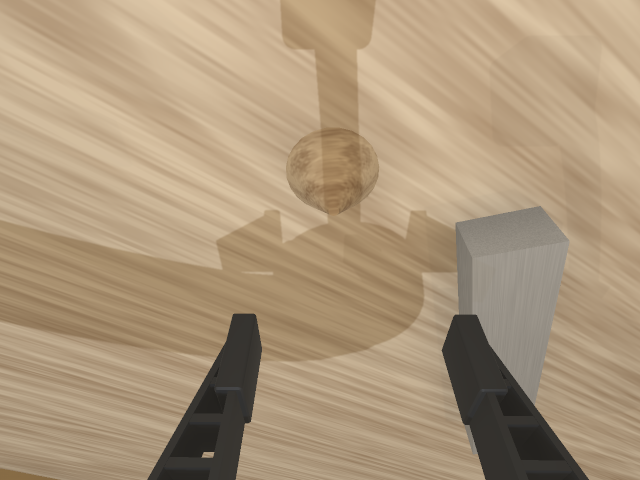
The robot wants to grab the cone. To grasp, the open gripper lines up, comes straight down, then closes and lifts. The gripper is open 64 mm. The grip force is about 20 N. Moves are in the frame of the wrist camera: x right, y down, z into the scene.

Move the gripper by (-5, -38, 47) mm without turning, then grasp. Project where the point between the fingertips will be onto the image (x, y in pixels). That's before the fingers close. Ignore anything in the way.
(333, 225)

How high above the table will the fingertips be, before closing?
21 mm

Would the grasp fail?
Yes

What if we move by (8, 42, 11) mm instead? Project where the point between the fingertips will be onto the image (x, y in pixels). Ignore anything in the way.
(372, 437)

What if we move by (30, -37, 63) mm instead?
(399, 229)

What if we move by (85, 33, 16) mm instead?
(571, 407)

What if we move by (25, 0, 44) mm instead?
(398, 308)
